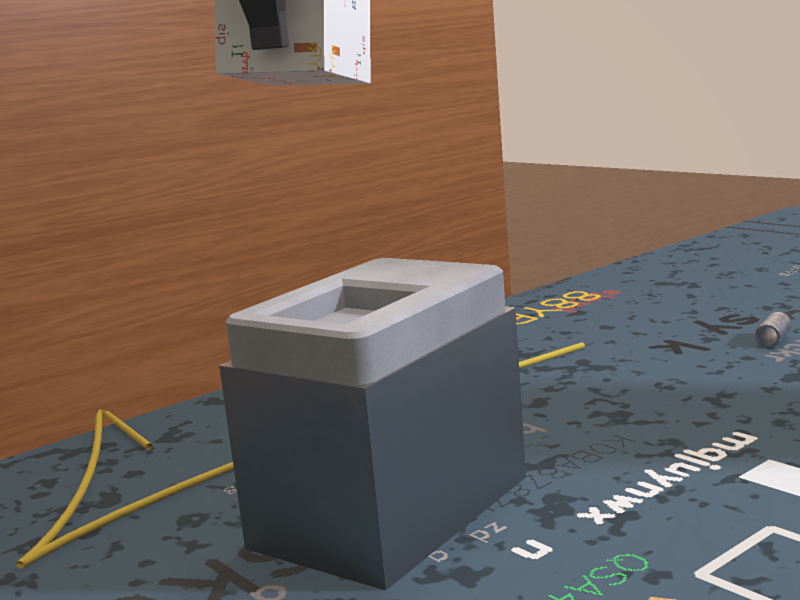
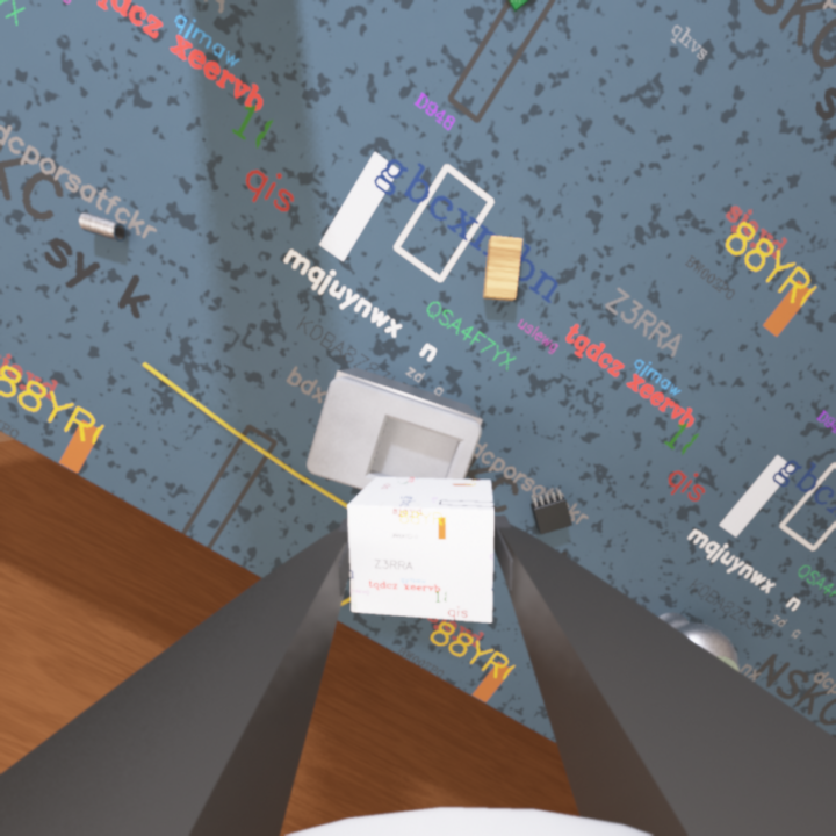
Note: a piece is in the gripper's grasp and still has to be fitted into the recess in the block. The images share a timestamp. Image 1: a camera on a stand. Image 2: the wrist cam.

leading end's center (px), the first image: (296, 79)
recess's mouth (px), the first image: (343, 299)
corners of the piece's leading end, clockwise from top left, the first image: (215, 74), (324, 70), (370, 83), (273, 86)
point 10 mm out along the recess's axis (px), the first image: (339, 270)
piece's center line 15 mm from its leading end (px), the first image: (296, 29)
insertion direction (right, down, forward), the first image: [0.09, 0.96, 0.26]
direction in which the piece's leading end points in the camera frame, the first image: [0.00, 0.99, 0.12]
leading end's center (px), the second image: (432, 522)
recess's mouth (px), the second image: (414, 458)
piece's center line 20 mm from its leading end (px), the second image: (424, 546)
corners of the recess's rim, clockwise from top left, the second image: (387, 418), (460, 442), (440, 497), (369, 474)
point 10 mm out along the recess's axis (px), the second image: (414, 463)
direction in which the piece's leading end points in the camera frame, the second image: [0.13, -0.12, 0.98]
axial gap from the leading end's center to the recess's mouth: 72.7 mm
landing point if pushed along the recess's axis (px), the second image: (428, 466)
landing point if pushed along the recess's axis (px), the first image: (322, 306)
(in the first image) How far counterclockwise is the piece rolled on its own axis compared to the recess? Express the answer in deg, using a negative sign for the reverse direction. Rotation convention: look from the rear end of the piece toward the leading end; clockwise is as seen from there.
19
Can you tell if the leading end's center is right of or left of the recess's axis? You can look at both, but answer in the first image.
left
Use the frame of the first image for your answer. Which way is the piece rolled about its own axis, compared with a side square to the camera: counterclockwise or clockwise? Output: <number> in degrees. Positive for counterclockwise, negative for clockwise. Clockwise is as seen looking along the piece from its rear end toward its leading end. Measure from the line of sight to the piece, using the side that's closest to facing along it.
-22
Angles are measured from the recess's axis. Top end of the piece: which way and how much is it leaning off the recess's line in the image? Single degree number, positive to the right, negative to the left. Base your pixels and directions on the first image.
6°
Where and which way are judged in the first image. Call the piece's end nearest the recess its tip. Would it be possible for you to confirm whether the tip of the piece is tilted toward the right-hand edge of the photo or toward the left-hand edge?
It is tilted toward the left-hand edge.
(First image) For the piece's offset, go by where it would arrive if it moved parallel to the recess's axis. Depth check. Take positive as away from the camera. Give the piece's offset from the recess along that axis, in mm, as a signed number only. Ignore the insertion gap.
-5.6
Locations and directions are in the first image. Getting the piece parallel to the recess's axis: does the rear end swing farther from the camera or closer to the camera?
closer
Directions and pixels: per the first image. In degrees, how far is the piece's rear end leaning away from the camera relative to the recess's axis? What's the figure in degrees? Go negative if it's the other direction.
8
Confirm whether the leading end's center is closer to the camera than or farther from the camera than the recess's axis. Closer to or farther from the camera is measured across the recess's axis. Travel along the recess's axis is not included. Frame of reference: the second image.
farther
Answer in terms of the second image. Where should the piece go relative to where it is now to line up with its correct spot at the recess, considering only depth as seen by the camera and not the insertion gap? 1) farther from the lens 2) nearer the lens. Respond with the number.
2
